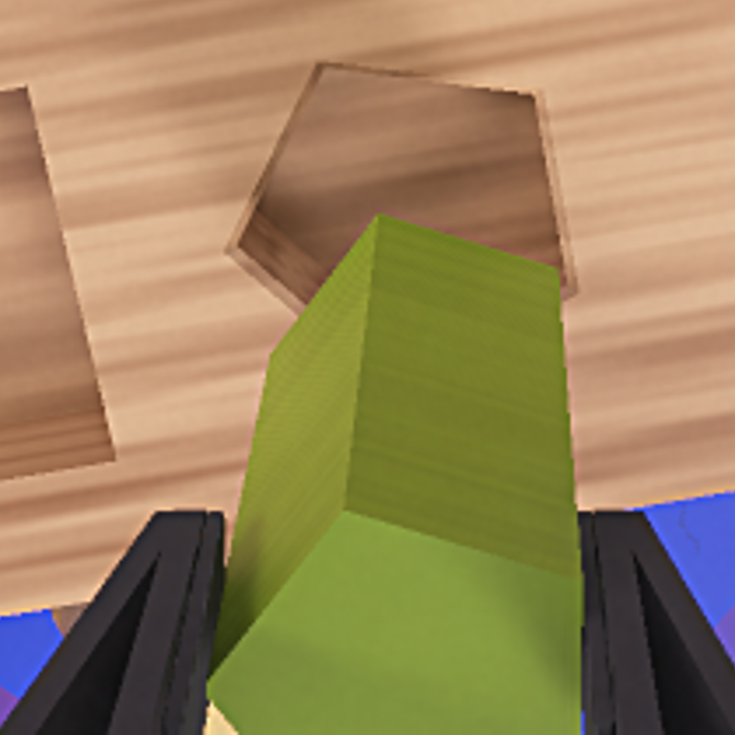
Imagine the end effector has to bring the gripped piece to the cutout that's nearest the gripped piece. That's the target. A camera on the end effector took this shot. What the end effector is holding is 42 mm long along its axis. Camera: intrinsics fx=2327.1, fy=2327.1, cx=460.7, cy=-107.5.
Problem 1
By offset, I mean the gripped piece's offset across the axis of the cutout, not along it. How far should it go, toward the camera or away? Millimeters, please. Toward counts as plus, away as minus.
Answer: +6.2 mm
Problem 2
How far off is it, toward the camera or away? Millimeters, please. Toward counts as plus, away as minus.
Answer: -6.2 mm
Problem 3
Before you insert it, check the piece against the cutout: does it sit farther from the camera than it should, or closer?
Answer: Farther
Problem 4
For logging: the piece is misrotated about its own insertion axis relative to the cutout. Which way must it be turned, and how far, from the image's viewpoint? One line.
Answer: counterclockwise 10 degrees
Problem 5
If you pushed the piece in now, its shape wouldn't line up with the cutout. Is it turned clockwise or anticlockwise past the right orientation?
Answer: It's turned clockwise past it.
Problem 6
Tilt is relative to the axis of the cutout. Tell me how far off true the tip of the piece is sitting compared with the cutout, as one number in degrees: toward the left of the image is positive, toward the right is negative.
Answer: -2°
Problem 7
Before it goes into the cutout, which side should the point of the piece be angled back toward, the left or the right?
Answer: It should be angled back toward the left.
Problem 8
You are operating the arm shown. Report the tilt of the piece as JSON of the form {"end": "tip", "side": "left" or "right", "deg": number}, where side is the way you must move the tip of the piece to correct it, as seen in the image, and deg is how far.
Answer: {"end": "tip", "side": "left", "deg": 2}
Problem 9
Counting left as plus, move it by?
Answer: 1.2 mm
